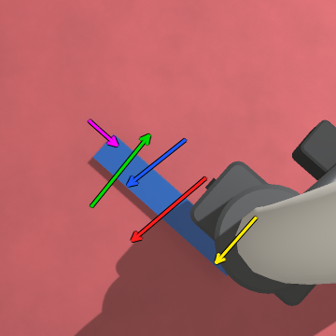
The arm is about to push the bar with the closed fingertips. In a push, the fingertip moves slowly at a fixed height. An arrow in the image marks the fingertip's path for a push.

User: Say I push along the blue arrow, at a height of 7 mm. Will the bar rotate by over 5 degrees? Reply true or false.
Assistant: true
